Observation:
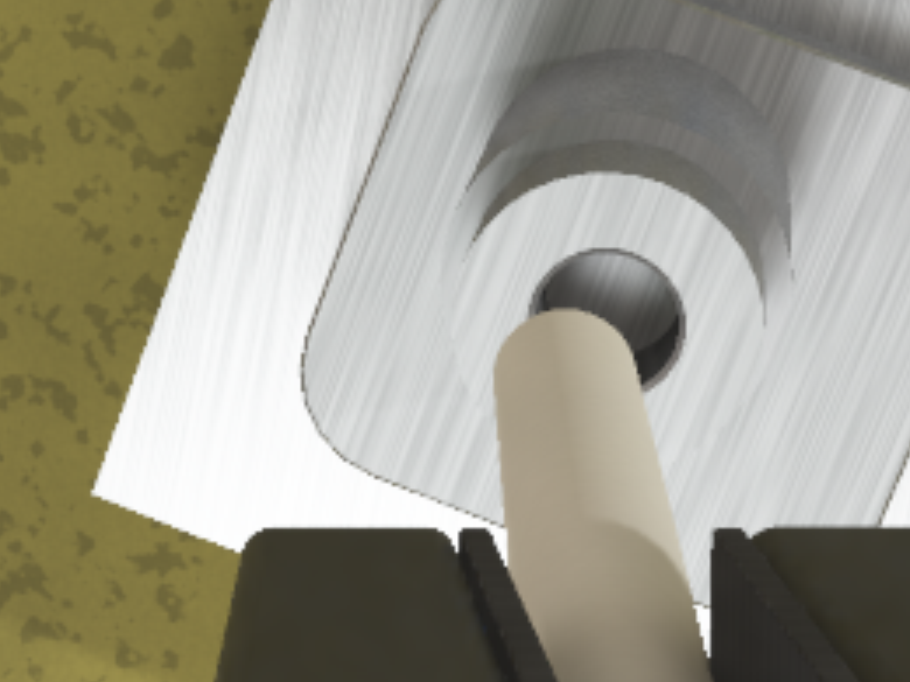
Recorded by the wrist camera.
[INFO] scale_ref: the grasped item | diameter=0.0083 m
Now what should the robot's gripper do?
Swing the grasped item's tail end 6° left, pivoting on its tip. Move the grasped item 6.8 mm down in the image. Then guide it straight in.

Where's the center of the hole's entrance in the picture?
(606, 325)

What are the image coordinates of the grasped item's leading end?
(564, 378)

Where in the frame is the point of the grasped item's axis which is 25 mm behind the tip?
(584, 499)

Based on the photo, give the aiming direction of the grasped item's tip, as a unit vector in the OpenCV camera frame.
[0.08, -0.18, 0.98]

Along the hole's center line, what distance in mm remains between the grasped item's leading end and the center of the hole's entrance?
Can't tell exactly when looking along the axis: probably 28 to 54 mm. A side view would help.

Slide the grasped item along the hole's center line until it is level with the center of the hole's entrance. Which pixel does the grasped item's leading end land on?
(600, 230)

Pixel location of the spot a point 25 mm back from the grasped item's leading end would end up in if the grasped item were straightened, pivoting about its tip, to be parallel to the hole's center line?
(536, 496)

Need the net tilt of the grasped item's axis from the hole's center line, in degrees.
6
